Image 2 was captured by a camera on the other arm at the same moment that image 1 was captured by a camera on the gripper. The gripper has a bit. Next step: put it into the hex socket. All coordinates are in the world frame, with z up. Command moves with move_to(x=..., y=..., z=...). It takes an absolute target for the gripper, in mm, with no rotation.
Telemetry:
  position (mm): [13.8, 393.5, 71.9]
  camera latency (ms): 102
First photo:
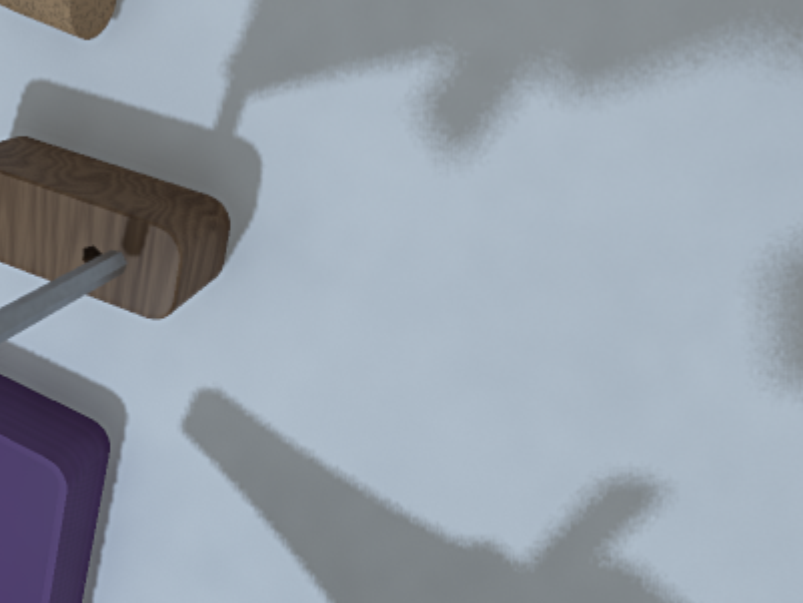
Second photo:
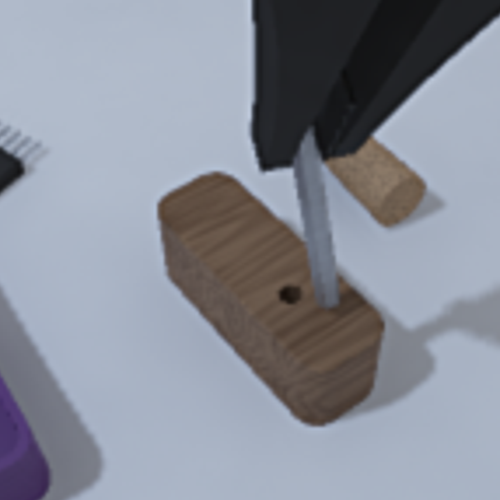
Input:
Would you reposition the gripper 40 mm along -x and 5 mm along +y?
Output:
move_to(x=-26.2, y=398.5, z=71.9)
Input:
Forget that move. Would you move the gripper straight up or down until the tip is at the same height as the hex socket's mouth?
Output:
move_to(x=13.8, y=393.5, z=68.1)
